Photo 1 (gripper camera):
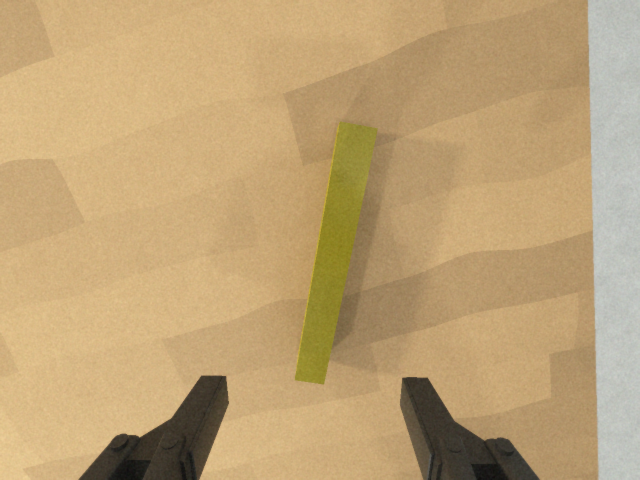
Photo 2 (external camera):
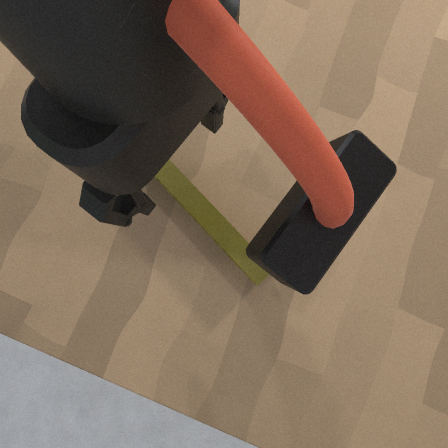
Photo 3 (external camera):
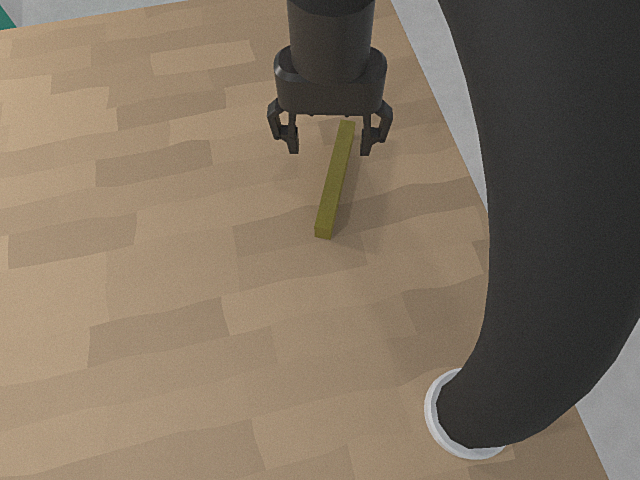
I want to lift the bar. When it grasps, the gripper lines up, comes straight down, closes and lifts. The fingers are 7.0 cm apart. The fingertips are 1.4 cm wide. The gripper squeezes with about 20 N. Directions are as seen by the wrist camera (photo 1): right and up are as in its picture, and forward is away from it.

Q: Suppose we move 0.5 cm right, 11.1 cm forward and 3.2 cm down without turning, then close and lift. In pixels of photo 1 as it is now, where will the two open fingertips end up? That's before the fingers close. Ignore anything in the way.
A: (279, 356) and (367, 357)

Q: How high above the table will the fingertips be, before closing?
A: 0.5 cm

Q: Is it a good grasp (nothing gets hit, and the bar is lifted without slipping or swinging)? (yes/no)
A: yes

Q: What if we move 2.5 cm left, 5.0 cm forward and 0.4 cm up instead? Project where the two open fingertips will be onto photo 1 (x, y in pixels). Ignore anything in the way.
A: (213, 336) and (333, 337)

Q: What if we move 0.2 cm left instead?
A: (223, 389) and (396, 391)

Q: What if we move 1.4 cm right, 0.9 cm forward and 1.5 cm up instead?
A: (265, 343) and (426, 345)

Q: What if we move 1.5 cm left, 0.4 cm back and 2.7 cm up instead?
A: (186, 324) and (365, 325)

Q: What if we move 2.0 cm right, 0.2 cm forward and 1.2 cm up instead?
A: (276, 358) and (447, 359)

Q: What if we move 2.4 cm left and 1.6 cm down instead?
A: (167, 429) and (340, 431)

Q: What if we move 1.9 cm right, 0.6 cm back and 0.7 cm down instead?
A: (271, 416) and (453, 418)
